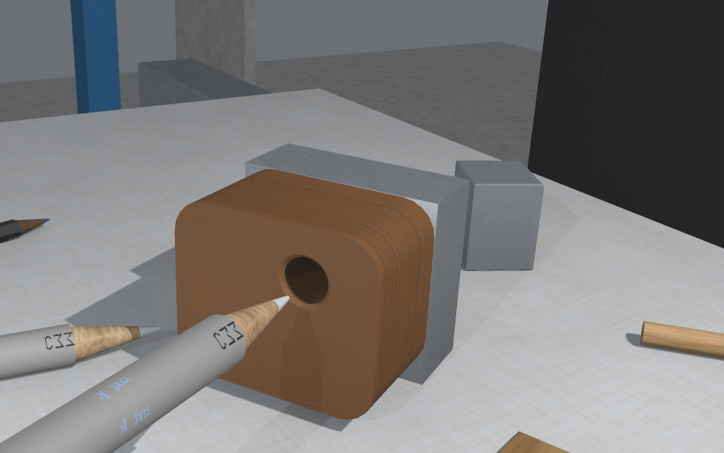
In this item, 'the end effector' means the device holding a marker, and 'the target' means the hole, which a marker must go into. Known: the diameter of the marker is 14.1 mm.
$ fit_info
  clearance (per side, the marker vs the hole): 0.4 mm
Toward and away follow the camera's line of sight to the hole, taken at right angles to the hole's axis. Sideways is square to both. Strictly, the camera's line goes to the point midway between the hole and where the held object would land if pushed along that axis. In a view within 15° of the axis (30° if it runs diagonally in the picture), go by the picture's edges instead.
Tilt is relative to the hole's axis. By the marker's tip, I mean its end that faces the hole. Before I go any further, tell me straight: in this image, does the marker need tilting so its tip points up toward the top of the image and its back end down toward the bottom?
Yes
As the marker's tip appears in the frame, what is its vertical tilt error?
Tip tilted down
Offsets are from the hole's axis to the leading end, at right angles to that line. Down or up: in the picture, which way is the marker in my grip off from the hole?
down
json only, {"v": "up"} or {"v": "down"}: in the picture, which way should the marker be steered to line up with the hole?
{"v": "up"}
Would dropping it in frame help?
No
